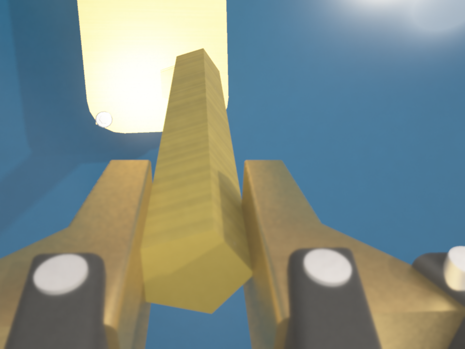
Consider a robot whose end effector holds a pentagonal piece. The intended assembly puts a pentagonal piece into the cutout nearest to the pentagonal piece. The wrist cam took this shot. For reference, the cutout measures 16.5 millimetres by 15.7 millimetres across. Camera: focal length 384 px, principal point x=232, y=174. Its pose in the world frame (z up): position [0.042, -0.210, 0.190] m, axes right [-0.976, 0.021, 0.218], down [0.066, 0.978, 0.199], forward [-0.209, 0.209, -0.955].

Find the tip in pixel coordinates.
x=196, y=70
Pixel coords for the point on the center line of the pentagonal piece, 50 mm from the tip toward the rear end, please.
x=195, y=128
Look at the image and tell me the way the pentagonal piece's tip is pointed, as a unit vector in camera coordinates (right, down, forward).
[-0.08, -0.52, 0.85]
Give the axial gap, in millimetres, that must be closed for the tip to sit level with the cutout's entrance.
Unclear from nearly end-on: about 9 to 25 mm. A look from the side would help.
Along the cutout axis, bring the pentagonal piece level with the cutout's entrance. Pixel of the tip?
x=192, y=72
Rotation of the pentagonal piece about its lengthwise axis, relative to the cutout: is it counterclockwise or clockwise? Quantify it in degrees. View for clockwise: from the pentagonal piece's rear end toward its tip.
clockwise, 0.8 deg
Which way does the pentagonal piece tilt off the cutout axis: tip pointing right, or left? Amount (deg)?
right, 7.4 deg
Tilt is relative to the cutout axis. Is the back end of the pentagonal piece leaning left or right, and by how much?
Left, 7.4°
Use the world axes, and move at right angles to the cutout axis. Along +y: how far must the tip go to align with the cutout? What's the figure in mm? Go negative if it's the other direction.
4
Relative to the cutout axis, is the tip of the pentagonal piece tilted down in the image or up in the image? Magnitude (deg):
up, 19.3 deg
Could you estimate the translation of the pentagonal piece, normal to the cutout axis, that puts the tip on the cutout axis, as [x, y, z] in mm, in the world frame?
[5.1, 4.1, 0.0]
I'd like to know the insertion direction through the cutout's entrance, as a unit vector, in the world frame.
[0.00, 0.00, -1.00]
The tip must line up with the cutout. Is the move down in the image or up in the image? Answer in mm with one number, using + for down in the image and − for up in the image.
4
